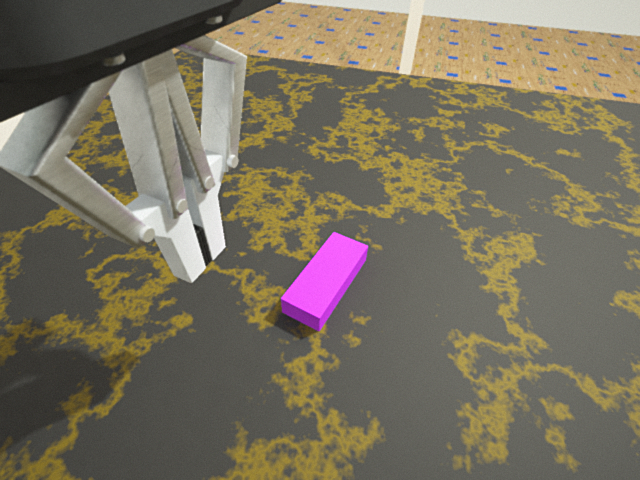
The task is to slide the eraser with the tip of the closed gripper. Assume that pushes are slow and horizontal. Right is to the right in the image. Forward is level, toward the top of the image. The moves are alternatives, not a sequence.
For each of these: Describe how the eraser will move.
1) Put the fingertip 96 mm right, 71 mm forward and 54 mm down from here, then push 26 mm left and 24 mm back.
It slides along with almost no turn.
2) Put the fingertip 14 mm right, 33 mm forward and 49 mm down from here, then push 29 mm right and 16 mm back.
It slides, and turns counterclockwise by about 20° (seen from above).
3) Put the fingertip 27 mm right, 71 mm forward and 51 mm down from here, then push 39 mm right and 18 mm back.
It slides, and turns clockwise by about 25° (seen from above).
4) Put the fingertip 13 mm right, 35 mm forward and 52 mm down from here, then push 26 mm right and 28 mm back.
It slides, and turns counterclockwise by about 25° (seen from above).
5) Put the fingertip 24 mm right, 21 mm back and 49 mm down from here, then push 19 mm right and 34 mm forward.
It slides along with almost no turn.
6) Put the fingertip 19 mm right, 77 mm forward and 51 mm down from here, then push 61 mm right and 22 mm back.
It slides, and turns clockwise by about 40° (seen from above).
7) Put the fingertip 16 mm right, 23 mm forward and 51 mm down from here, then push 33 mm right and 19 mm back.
It slides, and turns counterclockwise by about 35° (seen from above).
